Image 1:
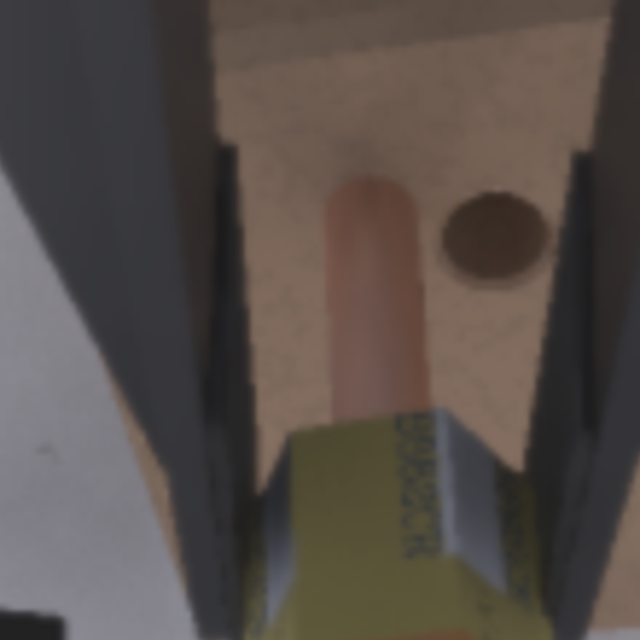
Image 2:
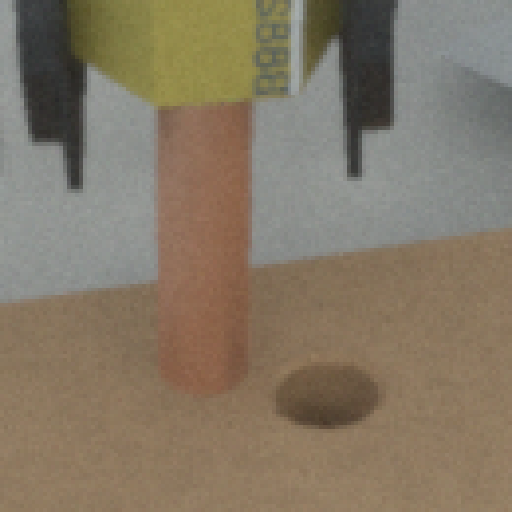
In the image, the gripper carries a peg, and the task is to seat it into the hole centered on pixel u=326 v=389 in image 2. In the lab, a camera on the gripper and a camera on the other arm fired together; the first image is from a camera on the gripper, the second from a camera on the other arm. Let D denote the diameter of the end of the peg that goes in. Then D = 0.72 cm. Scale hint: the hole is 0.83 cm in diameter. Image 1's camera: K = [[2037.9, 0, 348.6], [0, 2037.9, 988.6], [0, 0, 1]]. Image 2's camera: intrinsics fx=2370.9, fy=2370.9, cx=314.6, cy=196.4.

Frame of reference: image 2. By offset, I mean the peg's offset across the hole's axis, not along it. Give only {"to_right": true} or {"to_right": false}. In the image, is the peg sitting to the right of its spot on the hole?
{"to_right": false}
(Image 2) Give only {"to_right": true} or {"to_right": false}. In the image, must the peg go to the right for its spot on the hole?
{"to_right": true}
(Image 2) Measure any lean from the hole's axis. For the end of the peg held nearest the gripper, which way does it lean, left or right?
right
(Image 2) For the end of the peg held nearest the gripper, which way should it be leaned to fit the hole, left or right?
left
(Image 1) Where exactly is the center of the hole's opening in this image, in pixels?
(495, 242)
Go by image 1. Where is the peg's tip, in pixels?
(370, 213)
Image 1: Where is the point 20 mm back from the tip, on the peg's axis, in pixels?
(381, 401)
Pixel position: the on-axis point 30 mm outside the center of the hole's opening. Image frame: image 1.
(501, 531)
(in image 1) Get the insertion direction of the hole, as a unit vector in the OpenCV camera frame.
[0.02, -0.86, 0.51]
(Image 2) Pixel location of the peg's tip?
(203, 369)
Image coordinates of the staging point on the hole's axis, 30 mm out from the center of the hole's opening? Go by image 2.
(317, 62)
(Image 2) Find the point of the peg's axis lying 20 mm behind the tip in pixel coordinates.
(204, 159)
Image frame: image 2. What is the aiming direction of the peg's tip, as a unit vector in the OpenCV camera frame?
[-0.03, 0.83, 0.56]
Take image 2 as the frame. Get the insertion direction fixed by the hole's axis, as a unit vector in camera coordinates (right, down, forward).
[0.02, 0.83, 0.56]
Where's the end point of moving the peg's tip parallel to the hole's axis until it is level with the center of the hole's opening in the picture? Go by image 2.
(203, 372)
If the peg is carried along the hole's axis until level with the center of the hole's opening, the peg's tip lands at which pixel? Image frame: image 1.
(370, 210)
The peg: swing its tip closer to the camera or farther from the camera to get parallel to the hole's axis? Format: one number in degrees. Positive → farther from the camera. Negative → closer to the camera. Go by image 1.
0.4
